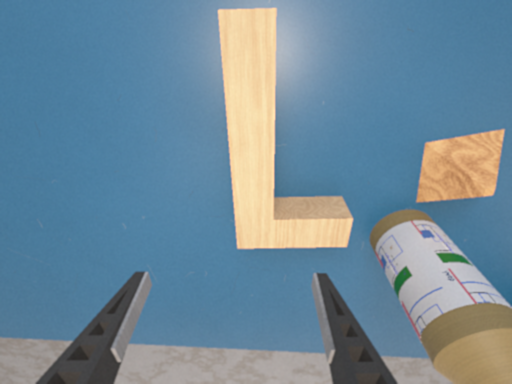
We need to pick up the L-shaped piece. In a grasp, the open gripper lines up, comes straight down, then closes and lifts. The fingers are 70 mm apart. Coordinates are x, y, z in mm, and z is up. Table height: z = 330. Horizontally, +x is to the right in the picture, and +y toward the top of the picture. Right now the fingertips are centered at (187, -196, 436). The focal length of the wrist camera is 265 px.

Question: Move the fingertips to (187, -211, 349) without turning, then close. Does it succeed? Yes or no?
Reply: Yes

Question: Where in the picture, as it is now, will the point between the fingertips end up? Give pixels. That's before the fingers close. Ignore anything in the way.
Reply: (241, 197)

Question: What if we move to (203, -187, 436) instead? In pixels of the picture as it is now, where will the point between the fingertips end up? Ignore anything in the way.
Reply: (268, 264)

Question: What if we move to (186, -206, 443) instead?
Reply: (227, 309)

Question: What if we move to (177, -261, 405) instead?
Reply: (223, 307)
